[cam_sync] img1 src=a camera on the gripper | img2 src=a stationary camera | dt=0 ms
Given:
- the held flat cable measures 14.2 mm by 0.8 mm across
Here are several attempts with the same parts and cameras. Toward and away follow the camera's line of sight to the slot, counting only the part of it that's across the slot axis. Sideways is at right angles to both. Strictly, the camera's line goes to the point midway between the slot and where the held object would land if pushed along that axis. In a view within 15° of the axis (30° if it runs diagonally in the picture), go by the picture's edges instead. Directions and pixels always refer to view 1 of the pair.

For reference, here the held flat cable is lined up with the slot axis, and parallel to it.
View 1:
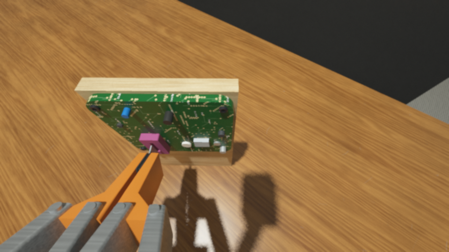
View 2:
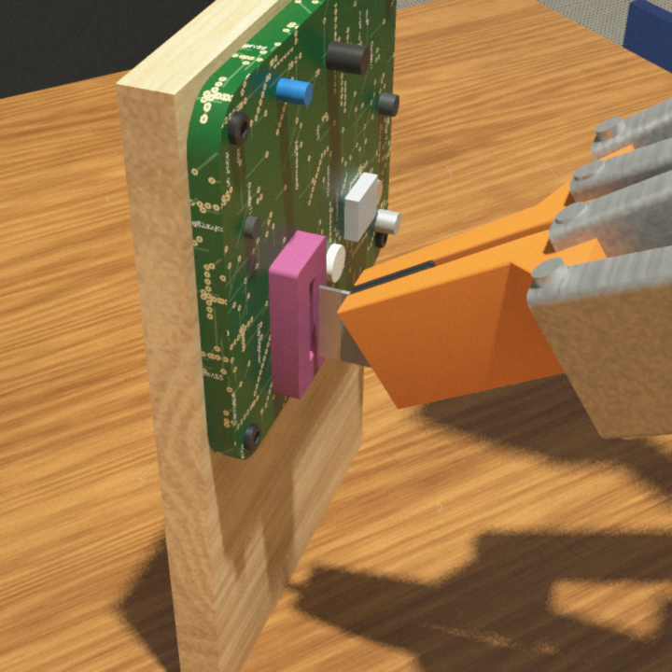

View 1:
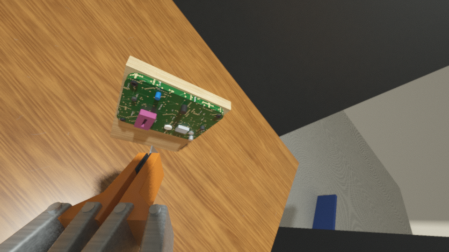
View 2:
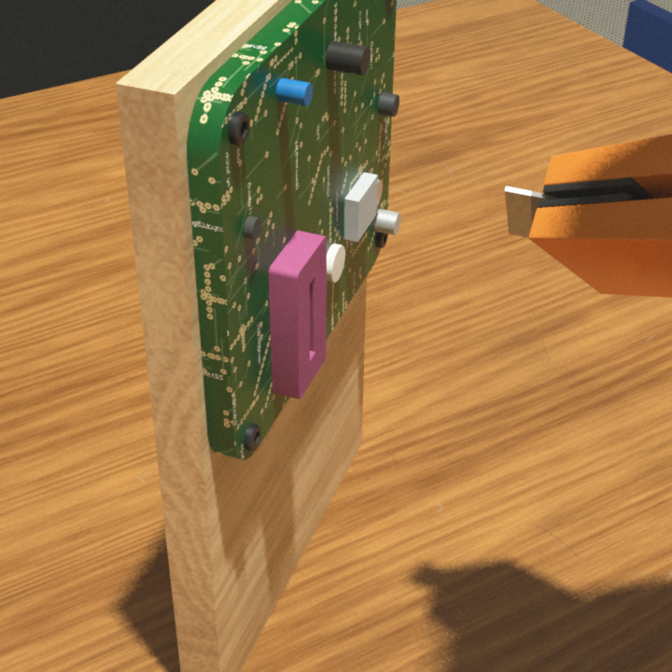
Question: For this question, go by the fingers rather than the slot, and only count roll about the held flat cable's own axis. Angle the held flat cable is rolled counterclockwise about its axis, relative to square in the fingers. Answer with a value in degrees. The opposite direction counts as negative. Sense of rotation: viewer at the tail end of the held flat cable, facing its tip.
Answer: -4

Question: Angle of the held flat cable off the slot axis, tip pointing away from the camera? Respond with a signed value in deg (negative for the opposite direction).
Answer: 0

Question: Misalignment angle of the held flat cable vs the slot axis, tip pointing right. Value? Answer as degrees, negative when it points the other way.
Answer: 0

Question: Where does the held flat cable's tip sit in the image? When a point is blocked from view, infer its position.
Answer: (155, 149)

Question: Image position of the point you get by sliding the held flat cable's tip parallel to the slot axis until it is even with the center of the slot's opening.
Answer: (163, 115)

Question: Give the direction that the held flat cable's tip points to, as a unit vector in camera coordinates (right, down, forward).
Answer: [0.02, -0.87, 0.49]

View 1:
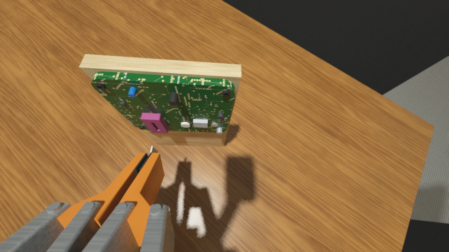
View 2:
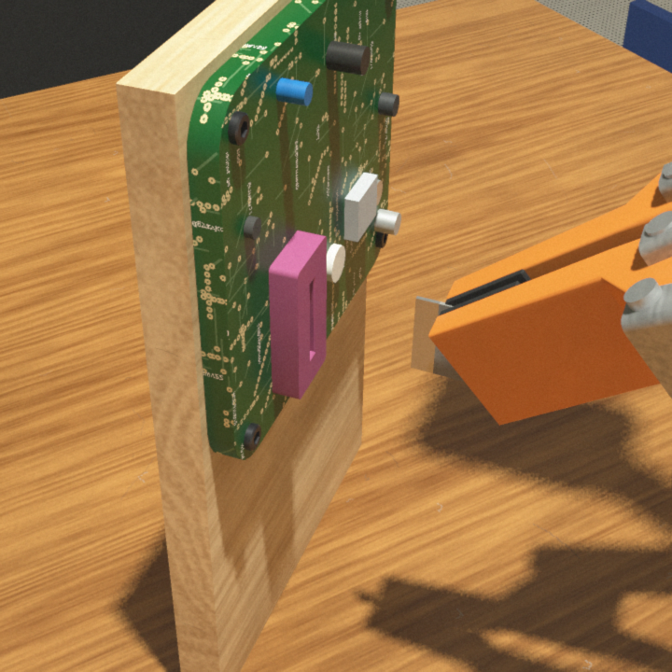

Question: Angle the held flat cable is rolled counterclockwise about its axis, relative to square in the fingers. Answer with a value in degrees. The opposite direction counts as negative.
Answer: -7

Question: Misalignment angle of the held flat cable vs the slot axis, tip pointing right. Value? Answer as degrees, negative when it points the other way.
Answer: 2

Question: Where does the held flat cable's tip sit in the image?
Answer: (155, 148)

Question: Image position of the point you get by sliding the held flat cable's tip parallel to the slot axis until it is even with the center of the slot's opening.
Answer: (159, 127)

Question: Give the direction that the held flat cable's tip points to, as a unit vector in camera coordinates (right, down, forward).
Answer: [0.05, -0.92, 0.40]

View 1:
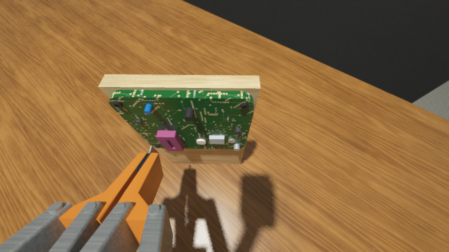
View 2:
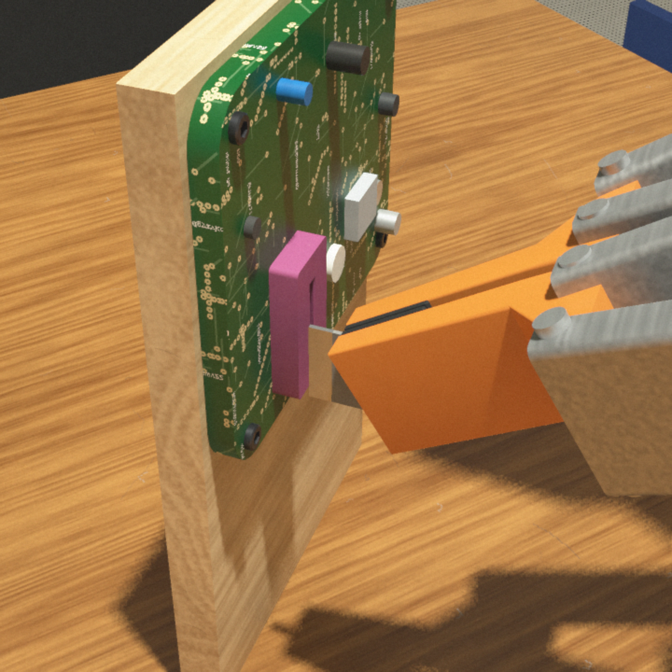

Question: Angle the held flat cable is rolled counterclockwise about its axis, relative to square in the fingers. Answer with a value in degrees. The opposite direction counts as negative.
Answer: 0

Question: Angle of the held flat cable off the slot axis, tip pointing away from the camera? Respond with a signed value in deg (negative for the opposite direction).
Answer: 0

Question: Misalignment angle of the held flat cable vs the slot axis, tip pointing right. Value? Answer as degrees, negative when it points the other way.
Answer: 0

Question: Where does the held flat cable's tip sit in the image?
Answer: (155, 149)

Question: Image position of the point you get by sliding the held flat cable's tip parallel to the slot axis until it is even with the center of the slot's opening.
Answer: (156, 144)

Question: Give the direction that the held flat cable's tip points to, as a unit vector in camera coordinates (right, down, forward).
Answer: [0.02, -0.87, 0.49]
